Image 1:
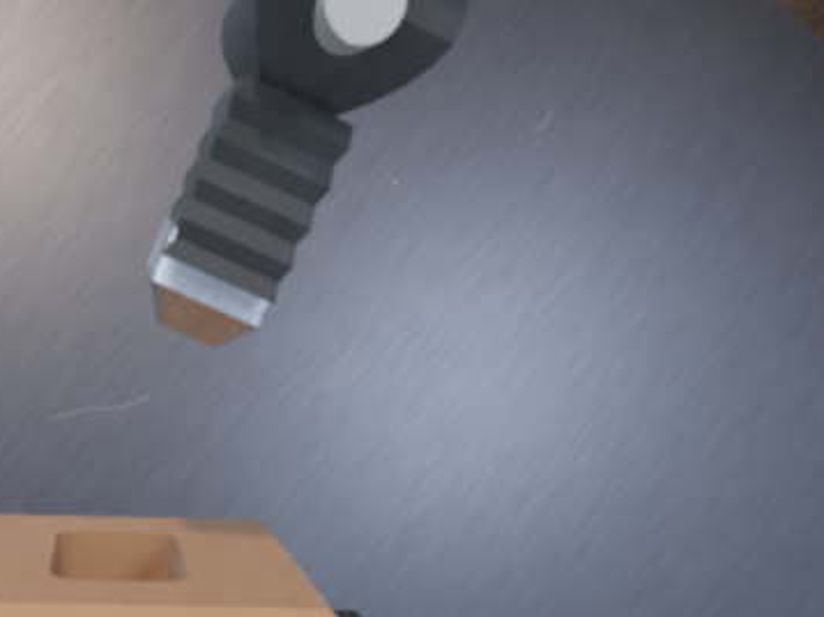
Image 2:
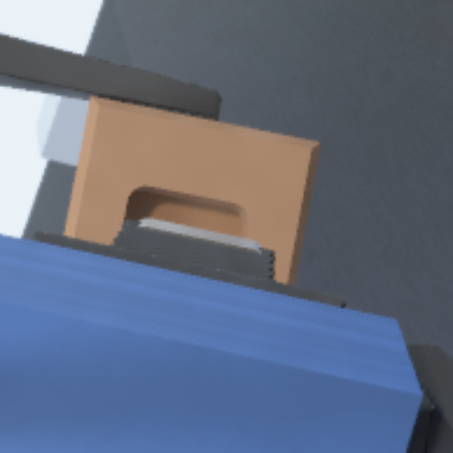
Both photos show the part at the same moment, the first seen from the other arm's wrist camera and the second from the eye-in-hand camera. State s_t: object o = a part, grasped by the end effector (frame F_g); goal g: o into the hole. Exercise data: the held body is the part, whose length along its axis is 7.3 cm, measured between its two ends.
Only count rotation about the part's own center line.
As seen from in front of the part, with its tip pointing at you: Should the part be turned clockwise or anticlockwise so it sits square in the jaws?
clockwise
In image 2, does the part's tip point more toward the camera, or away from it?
away
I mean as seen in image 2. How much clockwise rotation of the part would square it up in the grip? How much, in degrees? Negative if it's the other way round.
-8
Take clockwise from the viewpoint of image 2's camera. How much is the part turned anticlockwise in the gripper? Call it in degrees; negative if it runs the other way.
-8
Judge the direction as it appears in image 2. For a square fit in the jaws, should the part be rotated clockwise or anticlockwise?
anticlockwise
